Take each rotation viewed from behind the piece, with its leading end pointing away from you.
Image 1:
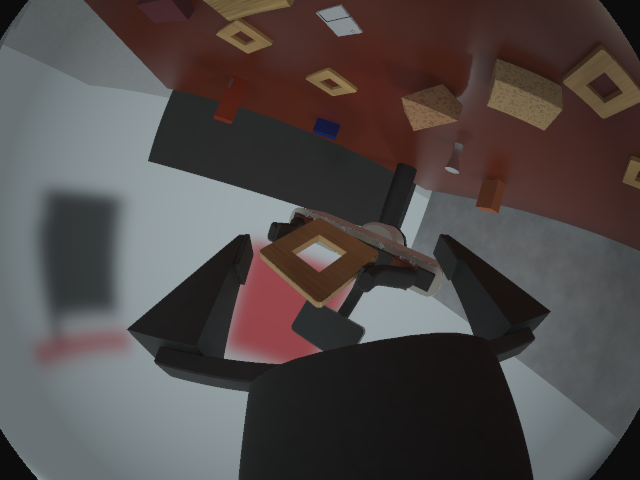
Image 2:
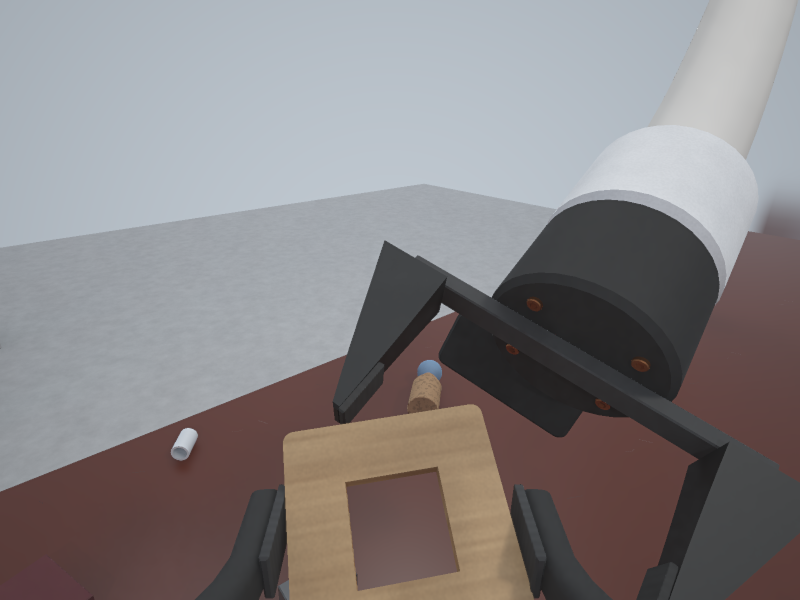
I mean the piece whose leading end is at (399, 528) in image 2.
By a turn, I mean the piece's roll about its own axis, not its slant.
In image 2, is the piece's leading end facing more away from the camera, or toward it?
Away
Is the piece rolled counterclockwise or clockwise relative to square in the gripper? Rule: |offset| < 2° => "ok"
Counterclockwise
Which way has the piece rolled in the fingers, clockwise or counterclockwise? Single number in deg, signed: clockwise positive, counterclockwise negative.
-9
